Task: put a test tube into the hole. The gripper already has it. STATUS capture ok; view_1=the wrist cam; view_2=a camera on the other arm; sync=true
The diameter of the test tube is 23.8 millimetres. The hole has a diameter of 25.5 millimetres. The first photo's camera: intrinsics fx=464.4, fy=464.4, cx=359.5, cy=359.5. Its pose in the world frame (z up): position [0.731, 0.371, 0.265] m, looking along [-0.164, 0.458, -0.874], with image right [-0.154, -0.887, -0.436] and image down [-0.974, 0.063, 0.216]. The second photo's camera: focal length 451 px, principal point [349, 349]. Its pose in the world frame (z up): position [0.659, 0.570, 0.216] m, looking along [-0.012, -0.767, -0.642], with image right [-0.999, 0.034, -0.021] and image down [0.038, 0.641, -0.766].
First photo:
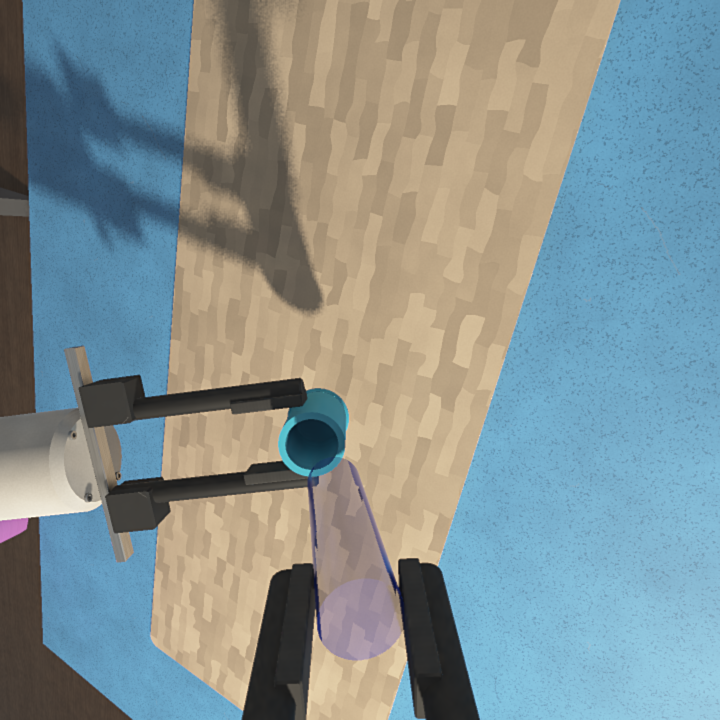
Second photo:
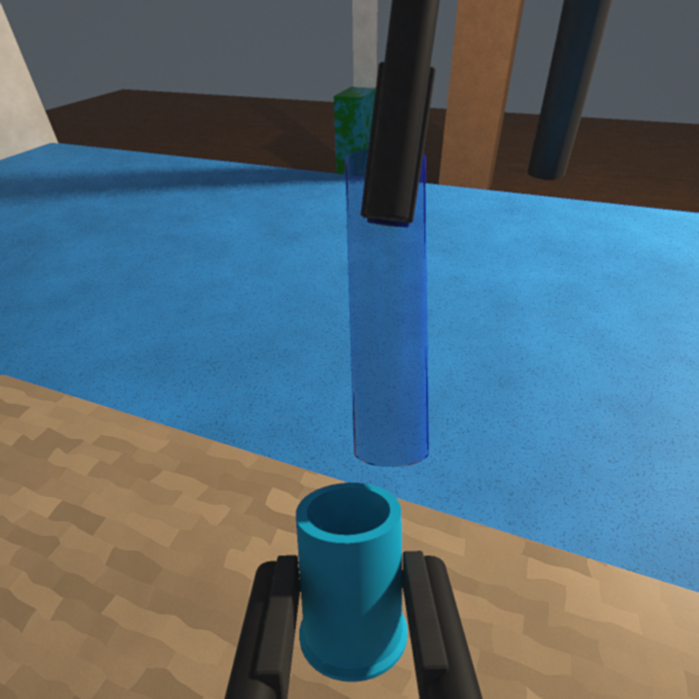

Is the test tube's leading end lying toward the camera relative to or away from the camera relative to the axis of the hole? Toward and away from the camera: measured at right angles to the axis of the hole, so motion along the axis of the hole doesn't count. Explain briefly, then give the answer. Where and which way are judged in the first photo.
The first photo: leading end at [333, 481], hole at [311, 444]
The second photo: leading end at [391, 455], hole at [348, 509]
Let g be the gap along the axis, d the offset away from the first photo's camera, and s the offset to the right in the first photo
s ≈ 12.7 mm
In the first photo it looks 13.6 mm out along the axis: 0.35 g + 0.93 d - 0.08 s = 13.6
In the second photo it looks 15.6 mm out along the axis: 0.85 g - 0.17 d + 0.51 s = 15.6
Solving: g = 12.9 mm, d = 10.9 mm
=> Away
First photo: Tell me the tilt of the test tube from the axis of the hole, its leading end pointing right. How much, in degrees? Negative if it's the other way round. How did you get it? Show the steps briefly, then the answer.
Leading end at [333, 481]
50 mm back along its center line: [345, 539]
If it were straight, that would be at [328, 541]
The difference has a component of 16.8 px right
At about 2.87 px/mm, that's 16.8 / 2.87 = 5.9 mm
Its rear end leans asin(5.9 / 50) = 7° that way, so its leading end points left
=> -7
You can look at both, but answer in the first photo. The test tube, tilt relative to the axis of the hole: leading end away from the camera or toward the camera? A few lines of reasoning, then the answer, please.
Leading end at [333, 481]
50 mm back along its center line: [345, 539]
If it were straight, that would be at [328, 541]
The difference has a component of 4.3 px toward the camera
At about 2.66 px/mm, that's 4.3 / 2.66 = 1.6 mm
Its rear end leans asin(1.6 / 50) = 2° that way, so its leading end points away from the camera
=> Away
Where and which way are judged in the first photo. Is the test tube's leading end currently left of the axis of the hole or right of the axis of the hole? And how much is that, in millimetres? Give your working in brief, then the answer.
Leading end at [333, 481], hole at [311, 444]
Gap along the axis ≈ 13.0 mm
Pushed straight in, it lands at [334, 469]
Its miss has a component of 26.6 px right
Scale that way ≈ 2.09 px/mm
Offset = 26.6 / 2.09 = 12.7 mm
=> Right, 12.7 mm
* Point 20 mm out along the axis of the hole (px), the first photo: [307, 460]
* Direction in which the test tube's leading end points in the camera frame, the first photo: [-0.14, -0.15, 0.98]
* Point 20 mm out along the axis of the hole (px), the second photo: [346, 448]
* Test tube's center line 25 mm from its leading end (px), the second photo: [389, 377]
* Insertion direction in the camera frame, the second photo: [0.03, 0.97, 0.22]
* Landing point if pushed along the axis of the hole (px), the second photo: [391, 492]
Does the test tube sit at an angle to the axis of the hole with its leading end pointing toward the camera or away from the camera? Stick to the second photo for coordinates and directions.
Toward
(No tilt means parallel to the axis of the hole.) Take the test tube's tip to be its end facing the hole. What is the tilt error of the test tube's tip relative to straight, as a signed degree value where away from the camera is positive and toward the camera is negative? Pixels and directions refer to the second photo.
-7°
